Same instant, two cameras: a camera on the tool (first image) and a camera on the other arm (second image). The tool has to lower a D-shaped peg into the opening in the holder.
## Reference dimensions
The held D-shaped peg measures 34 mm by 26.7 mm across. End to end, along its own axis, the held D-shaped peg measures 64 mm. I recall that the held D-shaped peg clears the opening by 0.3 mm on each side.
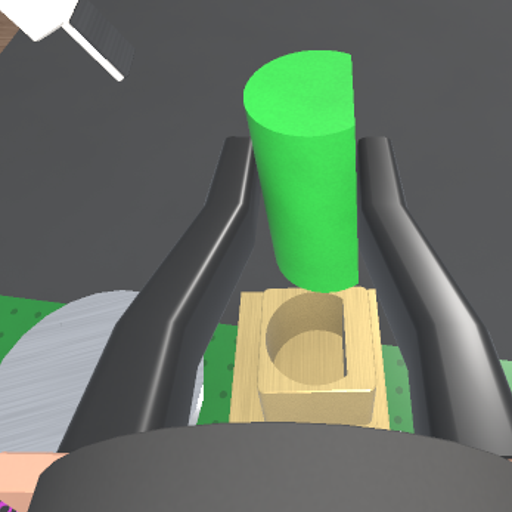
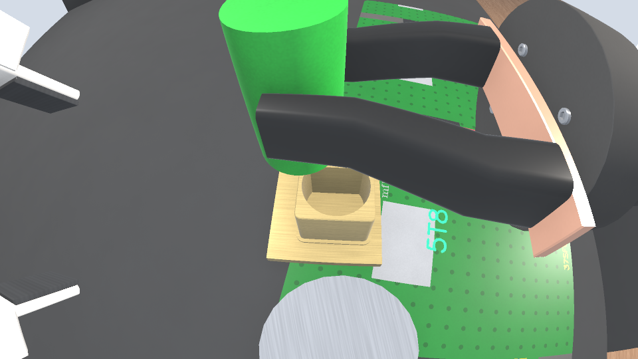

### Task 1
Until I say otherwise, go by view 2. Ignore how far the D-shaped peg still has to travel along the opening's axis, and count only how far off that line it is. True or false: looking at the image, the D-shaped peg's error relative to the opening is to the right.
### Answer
False
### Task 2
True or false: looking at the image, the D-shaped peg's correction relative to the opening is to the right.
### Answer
True
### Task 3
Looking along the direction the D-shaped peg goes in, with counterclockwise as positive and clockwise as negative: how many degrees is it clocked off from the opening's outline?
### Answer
-2°
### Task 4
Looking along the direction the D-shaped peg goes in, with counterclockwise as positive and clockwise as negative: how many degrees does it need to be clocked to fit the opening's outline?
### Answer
2°
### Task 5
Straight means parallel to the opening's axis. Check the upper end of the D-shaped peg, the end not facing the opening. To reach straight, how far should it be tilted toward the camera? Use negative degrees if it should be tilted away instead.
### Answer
-3°
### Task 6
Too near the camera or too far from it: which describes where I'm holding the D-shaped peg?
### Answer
Too far from it.
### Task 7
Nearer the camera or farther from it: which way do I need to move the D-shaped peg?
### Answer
Nearer the camera.
